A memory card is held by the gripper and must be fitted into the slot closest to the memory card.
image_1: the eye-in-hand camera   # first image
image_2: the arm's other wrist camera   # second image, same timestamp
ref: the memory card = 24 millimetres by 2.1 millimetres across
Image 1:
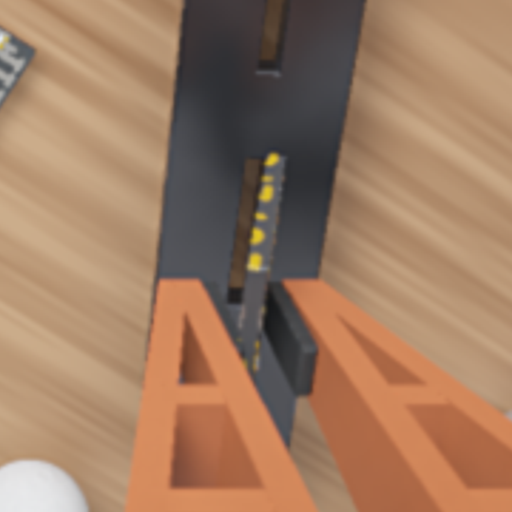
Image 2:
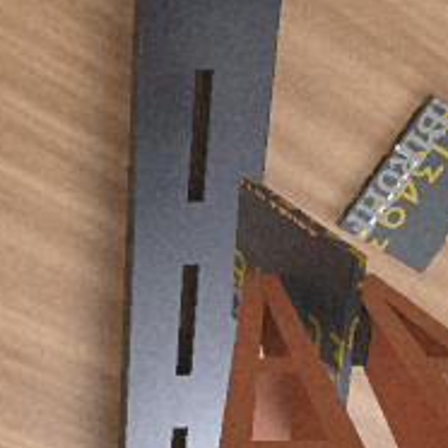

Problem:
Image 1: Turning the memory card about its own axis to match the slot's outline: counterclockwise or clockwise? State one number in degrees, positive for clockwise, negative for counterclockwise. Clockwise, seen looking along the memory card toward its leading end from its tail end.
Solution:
+1
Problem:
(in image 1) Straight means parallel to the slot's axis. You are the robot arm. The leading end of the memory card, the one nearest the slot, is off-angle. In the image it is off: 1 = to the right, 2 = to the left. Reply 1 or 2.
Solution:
1
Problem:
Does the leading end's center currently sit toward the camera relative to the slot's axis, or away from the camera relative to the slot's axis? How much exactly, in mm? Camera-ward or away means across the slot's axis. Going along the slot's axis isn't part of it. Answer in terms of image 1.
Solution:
toward, 10.4 mm
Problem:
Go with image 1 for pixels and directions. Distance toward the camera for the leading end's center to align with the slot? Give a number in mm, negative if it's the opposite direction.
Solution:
-10.4
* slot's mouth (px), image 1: (245, 235)
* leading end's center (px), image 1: (265, 241)
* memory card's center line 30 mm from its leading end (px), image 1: (246, 359)
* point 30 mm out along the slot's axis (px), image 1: (264, 332)
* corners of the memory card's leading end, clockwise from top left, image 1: (268, 154), (285, 156), (263, 323), (247, 321)
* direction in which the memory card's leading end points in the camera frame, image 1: [0.30, -0.43, 0.85]
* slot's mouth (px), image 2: (200, 137)
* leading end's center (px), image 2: (240, 247)
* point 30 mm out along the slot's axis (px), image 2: (250, 197)
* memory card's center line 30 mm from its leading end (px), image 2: (341, 334)
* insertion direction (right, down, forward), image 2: [-0.14, -0.41, 0.90]
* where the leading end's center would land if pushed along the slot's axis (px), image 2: (200, 192)
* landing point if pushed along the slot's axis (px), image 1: (249, 170)
